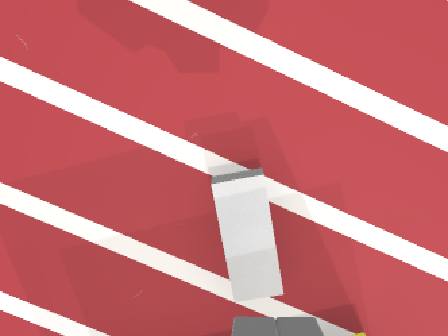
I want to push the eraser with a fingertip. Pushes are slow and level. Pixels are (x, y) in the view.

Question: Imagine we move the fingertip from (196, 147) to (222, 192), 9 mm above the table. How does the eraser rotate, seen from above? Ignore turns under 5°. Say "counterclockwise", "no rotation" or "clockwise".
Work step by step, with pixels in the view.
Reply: In the view, it goes mostly down.
The center of mass is at (248, 235).
The push's line passes through the center of mass.
Pushing down, through the center of mass, slides it with almost no turn.
Answer: no rotation
